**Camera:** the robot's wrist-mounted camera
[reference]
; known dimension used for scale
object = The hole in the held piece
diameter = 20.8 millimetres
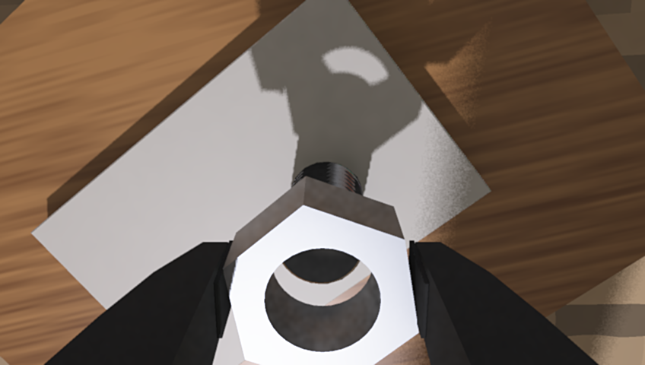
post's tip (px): (319, 244)
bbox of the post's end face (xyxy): [278, 205, 361, 282]
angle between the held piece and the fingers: 0°
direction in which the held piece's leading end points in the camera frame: [0.00, -0.31, 0.95]
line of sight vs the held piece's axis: 25°
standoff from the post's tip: 7.0 mm
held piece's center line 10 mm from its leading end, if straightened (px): (319, 283)
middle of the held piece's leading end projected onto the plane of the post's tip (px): (324, 246)
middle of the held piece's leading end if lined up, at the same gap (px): (317, 258)
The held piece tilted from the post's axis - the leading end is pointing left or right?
left
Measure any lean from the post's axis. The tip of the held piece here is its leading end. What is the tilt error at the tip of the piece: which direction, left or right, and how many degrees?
Left, 3°
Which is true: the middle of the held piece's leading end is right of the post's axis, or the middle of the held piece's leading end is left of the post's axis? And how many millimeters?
1.0 mm right
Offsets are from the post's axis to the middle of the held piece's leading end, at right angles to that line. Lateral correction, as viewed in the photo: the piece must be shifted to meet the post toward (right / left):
Left
